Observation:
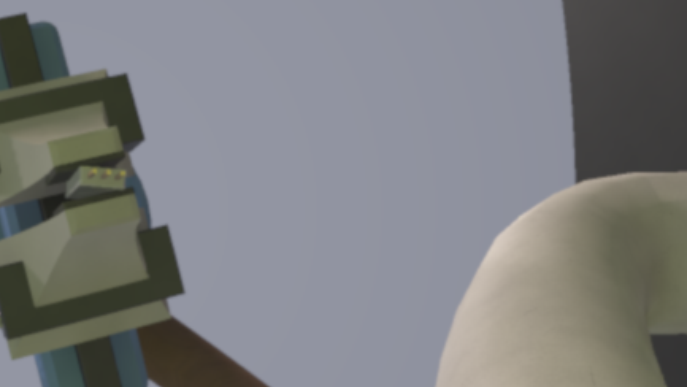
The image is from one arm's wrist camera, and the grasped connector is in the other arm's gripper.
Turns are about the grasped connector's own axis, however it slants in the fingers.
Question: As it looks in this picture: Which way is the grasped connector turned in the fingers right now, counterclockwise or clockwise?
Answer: clockwise
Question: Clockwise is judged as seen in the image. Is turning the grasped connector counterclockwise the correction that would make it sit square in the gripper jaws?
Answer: yes
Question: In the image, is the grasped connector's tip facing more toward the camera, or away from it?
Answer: toward
